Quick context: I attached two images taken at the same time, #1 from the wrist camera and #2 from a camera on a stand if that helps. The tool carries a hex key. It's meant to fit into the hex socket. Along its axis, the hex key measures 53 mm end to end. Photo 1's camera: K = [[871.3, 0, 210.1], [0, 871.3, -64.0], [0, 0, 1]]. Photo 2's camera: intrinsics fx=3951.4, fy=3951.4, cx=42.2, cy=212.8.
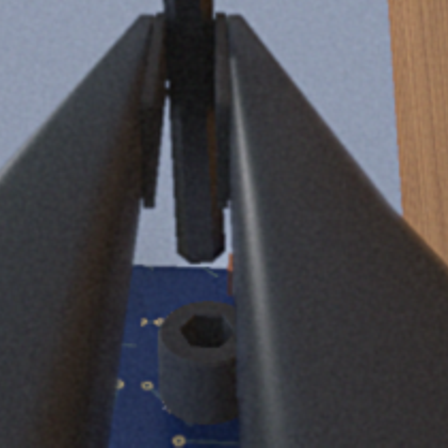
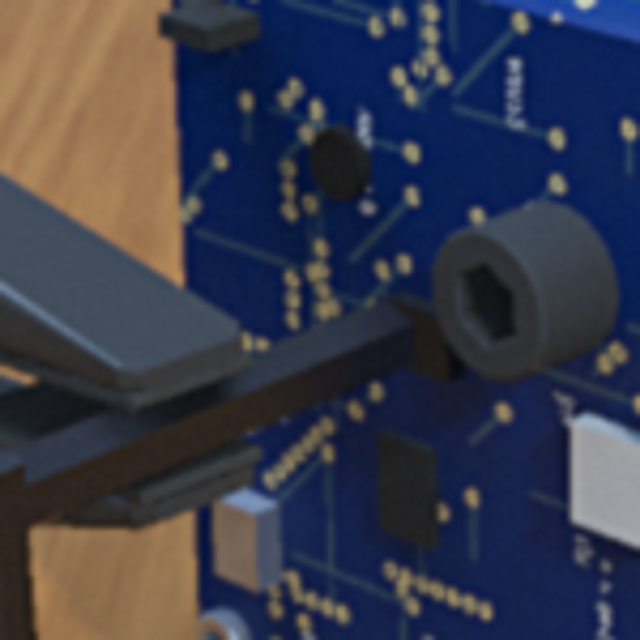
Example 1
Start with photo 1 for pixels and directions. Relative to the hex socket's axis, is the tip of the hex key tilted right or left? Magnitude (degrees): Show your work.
Tip at [201, 255]
30 mm back along its center line: [190, 39]
If it were straight, that would be at [198, 47]
The difference has a component of 8.5 px left
At about 7.6 px/mm, that's 8.5 / 7.6 = 1.1 mm
Its tail end leans asin(1.1 / 30) = 2° that way, so its tip points right
Answer: 2° right

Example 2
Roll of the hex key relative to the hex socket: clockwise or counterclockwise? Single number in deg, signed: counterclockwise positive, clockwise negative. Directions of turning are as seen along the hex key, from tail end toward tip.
+4

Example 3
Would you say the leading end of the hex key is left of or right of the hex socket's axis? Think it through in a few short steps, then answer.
Tip at [201, 255], hex socket at [207, 330]
Gap along the axis ≈ 11.6 mm
Pushed straight in, it lands at [202, 329]
Its miss has a component of 4.9 px left
Scale that way ≈ 7.17 px/mm
Offset = 4.9 / 7.17 = 0.7 mm
Answer: Left

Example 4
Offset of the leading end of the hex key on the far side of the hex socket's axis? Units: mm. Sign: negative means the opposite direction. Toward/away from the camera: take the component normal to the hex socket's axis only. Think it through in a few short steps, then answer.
Photo 1: tip at [201, 255], hex socket at [207, 330]
Photo 2: tip at [389, 335], hex socket at [485, 306]
Let g be the gap along the axis, d the offset away from photo 1's camera, and s the offset to the right in photo 1
s ≈ -0.7 mm
In photo 1 it looks 9.4 mm out along the axis: 0.8 g + 0.6 d = 9.4
In photo 2 it looks 8.4 mm out along the axis: 0.75 g - 0.6 d + 0.27 s = 8.4
Solving: g = 11.6 mm, d = 0.2 mm
Answer: +0.2

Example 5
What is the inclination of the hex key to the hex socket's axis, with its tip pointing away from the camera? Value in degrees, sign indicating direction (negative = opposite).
-8

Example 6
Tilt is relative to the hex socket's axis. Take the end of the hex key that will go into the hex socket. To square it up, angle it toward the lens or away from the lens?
Away from the lens
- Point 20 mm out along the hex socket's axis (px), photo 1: [205, 199]
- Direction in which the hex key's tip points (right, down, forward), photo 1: [0.05, 0.99, 0.09]
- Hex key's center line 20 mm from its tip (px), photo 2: [235, 400]
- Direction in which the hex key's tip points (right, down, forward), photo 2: [0.69, -0.24, 0.69]
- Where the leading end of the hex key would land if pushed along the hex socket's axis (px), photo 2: [486, 299]
